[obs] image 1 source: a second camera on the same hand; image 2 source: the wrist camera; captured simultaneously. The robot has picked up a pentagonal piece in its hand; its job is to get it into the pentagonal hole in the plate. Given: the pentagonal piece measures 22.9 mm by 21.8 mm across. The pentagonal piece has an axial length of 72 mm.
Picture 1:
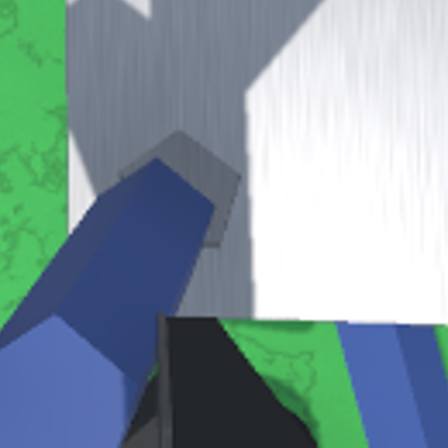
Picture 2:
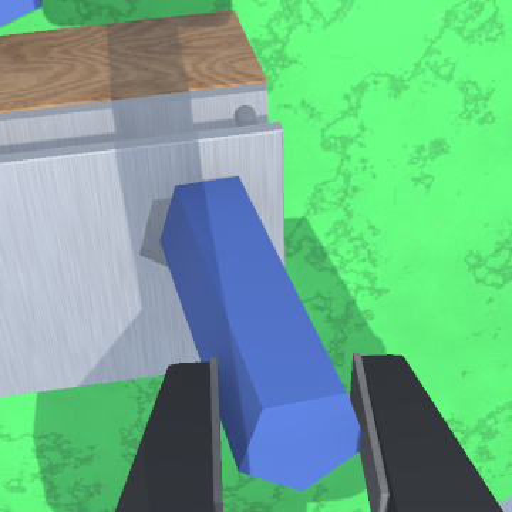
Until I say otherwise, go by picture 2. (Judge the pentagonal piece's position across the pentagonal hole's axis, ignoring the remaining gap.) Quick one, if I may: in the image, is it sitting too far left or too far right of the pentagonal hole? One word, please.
right
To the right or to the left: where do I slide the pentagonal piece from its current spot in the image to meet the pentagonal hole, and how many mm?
To the left, 5 mm
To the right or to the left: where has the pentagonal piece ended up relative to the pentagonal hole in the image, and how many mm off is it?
To the right, 5 mm
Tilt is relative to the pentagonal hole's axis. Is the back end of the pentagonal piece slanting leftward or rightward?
It slants rightward.
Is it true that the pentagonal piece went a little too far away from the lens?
No
